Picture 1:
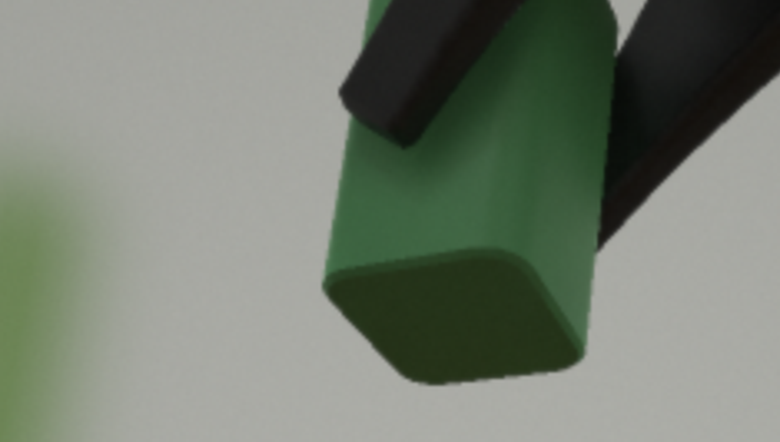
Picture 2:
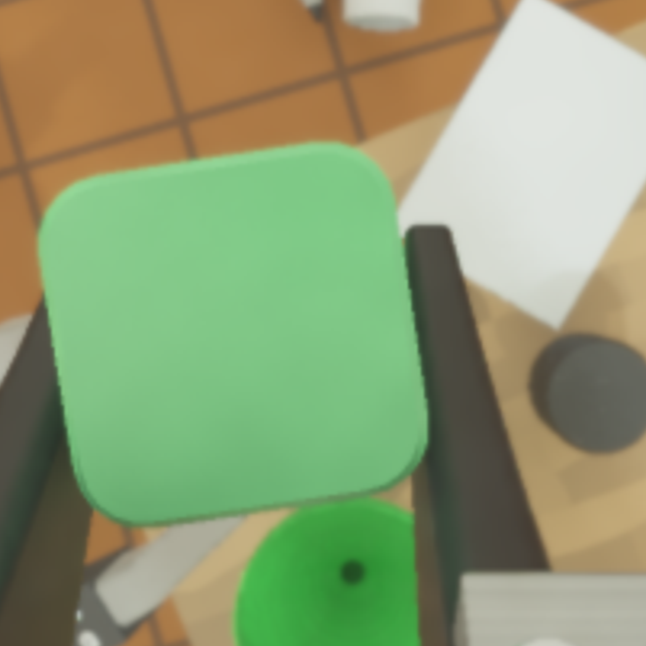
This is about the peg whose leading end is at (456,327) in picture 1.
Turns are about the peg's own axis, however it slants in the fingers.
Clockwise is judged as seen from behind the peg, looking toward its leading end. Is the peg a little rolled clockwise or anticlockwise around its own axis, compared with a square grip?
anticlockwise

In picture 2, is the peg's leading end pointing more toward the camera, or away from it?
away
